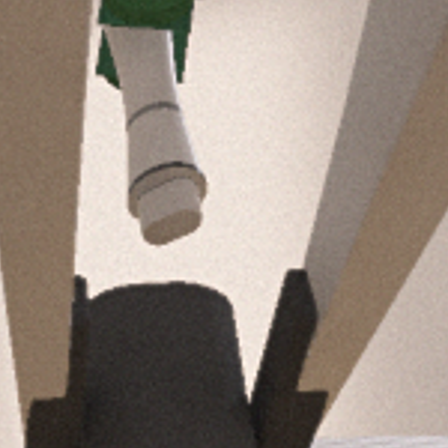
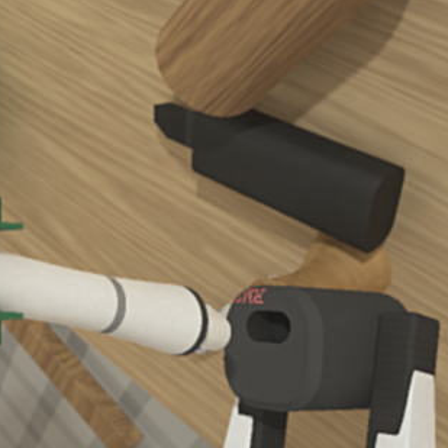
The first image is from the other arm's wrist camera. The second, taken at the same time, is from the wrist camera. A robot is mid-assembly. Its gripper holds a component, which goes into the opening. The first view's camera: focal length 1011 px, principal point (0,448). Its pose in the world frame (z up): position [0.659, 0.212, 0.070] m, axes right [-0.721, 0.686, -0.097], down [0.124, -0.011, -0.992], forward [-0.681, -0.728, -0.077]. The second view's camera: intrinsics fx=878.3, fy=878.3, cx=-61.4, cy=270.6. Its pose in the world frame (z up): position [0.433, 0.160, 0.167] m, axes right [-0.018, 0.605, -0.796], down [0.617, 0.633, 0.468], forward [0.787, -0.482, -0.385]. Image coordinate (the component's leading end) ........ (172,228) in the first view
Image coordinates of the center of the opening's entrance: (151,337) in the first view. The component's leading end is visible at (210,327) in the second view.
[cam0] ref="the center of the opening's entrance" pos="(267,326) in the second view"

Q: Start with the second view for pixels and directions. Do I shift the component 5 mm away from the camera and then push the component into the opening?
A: No. Tilt the component's tail end 7° down in the image, pivoting on its tip. Roll it 29° counterclockwise, as seen from its tail end. Then make that move, and slide it straight in.

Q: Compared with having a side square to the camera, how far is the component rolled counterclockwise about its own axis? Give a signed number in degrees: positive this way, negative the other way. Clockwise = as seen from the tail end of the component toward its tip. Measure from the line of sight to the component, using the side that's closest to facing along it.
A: -23

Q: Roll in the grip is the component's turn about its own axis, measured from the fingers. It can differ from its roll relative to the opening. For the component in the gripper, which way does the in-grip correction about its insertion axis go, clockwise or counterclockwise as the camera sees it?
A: counterclockwise

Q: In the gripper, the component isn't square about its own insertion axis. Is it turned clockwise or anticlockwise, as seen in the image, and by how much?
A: clockwise, 29°

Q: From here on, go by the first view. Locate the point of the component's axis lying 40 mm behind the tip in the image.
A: (143,51)

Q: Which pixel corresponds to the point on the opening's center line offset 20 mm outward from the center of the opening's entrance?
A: (137,217)

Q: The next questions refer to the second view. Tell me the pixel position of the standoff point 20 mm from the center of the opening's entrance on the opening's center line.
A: (177,323)

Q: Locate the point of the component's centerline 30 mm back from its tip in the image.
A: (51,293)

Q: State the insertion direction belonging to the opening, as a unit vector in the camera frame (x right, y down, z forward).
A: [0.88, 0.06, 0.48]

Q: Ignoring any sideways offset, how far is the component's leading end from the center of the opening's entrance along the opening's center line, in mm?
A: 18 mm

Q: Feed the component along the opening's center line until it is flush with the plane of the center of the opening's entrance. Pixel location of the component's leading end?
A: (290,330)

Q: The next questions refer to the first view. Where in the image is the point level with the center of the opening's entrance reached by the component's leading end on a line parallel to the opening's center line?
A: (186,334)
